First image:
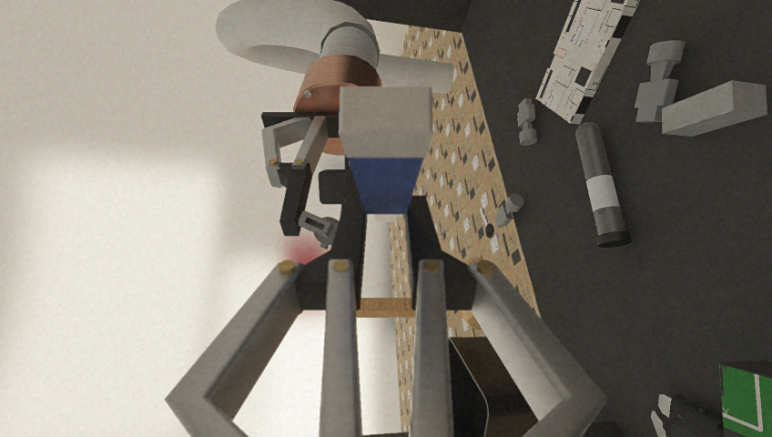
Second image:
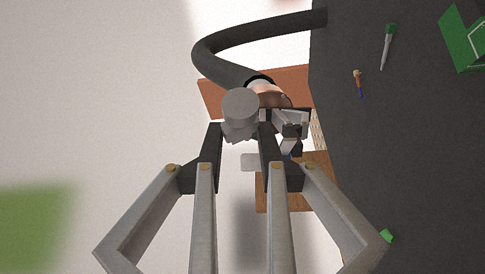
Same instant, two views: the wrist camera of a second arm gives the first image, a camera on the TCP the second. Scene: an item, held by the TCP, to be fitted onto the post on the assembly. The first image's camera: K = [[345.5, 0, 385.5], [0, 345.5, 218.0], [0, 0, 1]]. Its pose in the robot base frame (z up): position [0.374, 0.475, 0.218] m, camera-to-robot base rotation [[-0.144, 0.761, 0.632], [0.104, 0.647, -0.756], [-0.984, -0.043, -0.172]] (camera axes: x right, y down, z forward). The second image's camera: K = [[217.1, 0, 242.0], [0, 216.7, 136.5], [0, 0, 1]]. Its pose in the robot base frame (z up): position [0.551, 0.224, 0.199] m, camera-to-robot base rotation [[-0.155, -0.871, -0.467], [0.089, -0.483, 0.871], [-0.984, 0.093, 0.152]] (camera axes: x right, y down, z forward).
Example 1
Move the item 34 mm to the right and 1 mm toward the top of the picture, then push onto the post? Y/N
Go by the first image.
No. Swing the item's tail end 2.4 degrees toward the bottom of the picture, pivoting on its leading end. Roll it 23.8 degrees clockwise, as seen from its tail end. Then make that move, and slide it straight on.

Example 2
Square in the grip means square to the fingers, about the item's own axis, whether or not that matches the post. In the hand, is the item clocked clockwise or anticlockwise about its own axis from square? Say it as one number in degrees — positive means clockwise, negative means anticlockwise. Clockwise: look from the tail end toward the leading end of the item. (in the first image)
-23.8
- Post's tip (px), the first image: (386, 219)
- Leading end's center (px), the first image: (314, 223)
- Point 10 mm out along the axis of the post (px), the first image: (386, 222)
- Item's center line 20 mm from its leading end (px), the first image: (323, 227)
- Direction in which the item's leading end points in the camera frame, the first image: [-0.01, -0.13, -0.99]
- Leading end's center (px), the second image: (239, 136)
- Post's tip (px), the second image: (289, 139)
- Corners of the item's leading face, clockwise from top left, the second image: (228, 136), (247, 127), (251, 137), (232, 145)
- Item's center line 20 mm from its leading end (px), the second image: (240, 125)
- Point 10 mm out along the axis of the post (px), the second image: (293, 133)
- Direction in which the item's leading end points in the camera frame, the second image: [-0.02, 0.33, 0.94]
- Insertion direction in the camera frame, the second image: [0.00, 0.37, 0.93]
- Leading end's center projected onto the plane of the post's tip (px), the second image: (240, 138)
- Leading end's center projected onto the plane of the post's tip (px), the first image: (313, 222)
